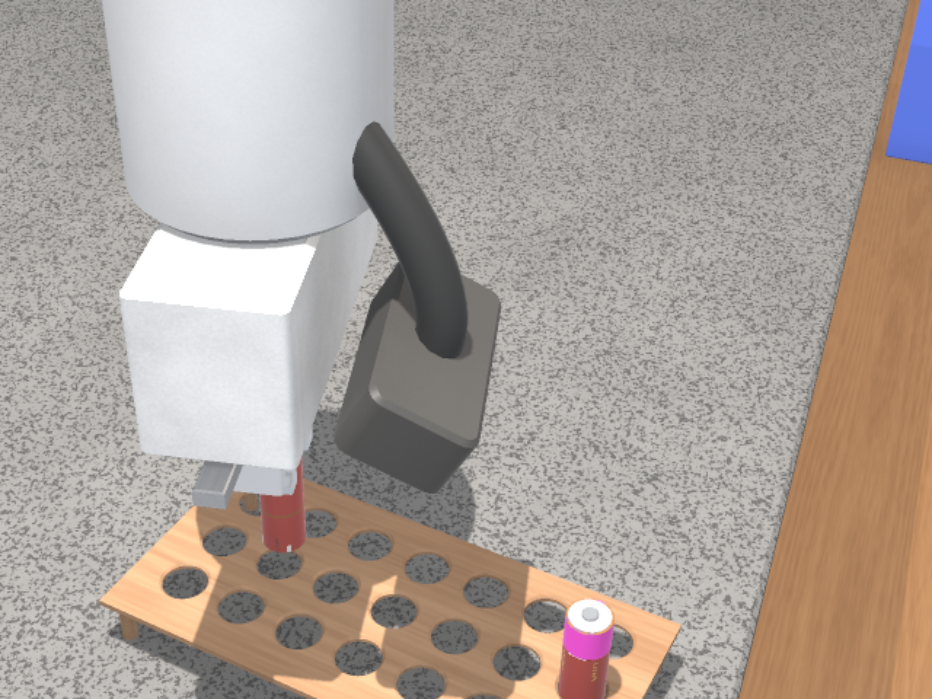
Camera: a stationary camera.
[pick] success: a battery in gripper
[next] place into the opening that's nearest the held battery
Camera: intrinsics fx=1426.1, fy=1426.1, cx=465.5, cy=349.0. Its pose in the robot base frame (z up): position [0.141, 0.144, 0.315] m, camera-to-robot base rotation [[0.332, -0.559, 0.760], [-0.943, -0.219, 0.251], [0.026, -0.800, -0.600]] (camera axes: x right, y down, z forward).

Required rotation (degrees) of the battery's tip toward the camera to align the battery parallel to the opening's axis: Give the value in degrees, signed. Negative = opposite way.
-0.9

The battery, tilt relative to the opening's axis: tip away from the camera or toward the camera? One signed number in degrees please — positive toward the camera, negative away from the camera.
+0.9

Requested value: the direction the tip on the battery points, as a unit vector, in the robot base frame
[-0.02, 0.00, -1.00]

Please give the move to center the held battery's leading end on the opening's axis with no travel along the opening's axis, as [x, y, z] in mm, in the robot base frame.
[-1.2, 2.0, 0.0]

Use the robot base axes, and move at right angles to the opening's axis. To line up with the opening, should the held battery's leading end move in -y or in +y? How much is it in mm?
+y, 2 mm

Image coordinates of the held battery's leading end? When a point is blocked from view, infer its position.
[284, 538]

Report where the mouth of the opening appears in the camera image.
[278, 561]

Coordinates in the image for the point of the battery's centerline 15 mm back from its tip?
[282, 504]

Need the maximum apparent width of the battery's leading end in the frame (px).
44 px

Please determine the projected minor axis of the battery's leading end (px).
30 px

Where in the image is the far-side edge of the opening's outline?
[277, 545]

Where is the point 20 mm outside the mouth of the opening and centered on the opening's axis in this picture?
[275, 517]

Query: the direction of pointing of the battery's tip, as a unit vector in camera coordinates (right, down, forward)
[-0.03, 0.81, 0.59]

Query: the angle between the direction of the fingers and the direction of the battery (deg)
1.0°

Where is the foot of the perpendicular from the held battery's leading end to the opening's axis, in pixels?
[277, 538]

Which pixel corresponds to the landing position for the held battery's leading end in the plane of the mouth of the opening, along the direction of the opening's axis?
[286, 560]
